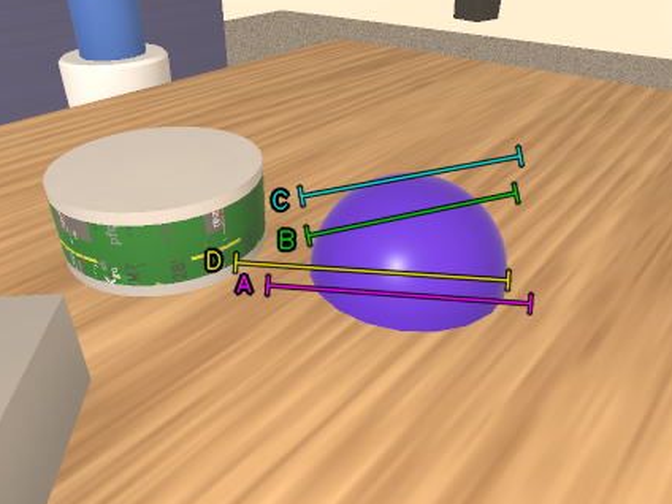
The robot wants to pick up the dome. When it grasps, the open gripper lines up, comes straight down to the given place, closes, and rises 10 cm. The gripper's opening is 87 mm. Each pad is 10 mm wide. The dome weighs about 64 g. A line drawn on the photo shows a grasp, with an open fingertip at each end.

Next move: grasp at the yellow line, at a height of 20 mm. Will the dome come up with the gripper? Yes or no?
No
